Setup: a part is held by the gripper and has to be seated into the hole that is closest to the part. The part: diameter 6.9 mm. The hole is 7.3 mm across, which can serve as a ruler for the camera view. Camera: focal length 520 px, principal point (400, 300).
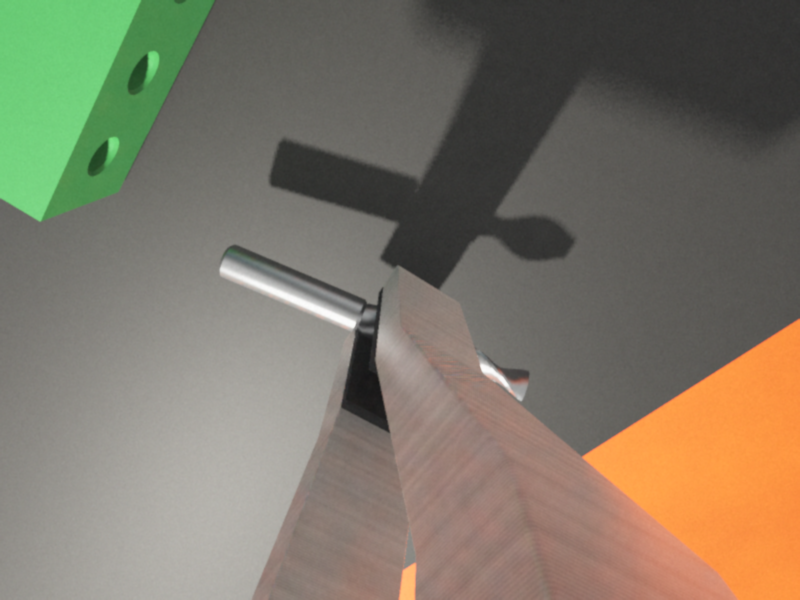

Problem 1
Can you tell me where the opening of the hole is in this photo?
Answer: (103, 156)

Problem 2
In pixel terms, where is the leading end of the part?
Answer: (225, 259)

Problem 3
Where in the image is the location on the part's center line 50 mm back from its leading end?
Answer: (461, 358)

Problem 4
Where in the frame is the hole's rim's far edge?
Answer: (109, 161)

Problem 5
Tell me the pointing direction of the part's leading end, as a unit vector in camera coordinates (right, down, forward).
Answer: [-0.92, -0.39, -0.04]

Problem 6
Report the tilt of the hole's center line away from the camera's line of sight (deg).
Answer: 70.4°

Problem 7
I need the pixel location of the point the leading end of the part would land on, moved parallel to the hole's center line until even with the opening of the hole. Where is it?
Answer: (94, 176)

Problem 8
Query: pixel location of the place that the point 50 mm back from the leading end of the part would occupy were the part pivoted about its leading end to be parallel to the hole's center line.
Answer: (431, 389)

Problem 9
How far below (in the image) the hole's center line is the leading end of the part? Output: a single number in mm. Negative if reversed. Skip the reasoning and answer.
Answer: 3.8

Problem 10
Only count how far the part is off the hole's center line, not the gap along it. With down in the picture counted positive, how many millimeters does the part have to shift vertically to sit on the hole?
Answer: -3.8 mm

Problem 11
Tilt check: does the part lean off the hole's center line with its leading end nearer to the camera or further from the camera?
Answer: further

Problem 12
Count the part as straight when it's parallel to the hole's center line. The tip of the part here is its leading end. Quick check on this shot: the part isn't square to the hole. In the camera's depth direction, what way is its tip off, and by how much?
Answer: Away from the camera, 10.8°

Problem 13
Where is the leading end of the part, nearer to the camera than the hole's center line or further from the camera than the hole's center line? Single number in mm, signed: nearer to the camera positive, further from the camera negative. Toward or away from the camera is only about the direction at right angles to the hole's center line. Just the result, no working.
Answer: -1.8

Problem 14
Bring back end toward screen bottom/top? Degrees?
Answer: Toward screen bottom, 9.7°

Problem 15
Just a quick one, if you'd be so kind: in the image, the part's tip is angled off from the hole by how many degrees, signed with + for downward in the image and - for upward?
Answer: +9.7°
